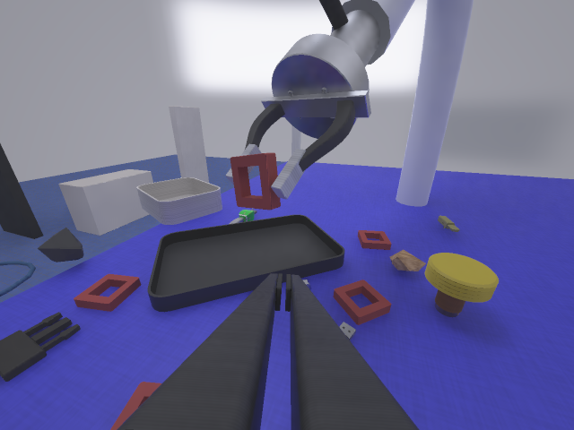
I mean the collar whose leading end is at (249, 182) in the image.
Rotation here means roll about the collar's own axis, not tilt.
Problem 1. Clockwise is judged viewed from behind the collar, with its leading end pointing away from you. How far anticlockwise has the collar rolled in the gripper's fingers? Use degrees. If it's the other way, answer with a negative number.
-9.9
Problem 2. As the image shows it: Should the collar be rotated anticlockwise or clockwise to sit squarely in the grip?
Clockwise
